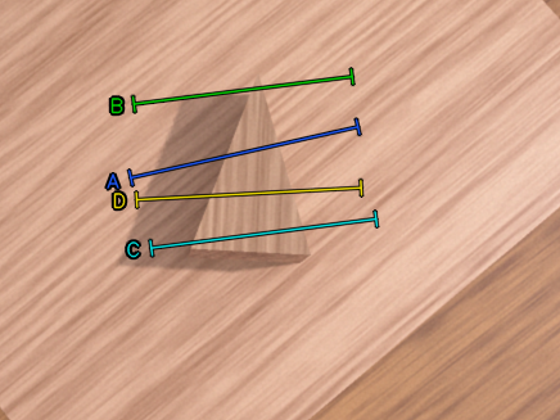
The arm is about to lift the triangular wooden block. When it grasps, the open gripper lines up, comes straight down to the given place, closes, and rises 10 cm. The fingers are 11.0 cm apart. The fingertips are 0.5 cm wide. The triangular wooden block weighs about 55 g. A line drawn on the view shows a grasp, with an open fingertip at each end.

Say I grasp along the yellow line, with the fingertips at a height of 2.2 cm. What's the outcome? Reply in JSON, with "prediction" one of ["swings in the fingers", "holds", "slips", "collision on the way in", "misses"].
{"prediction": "holds"}
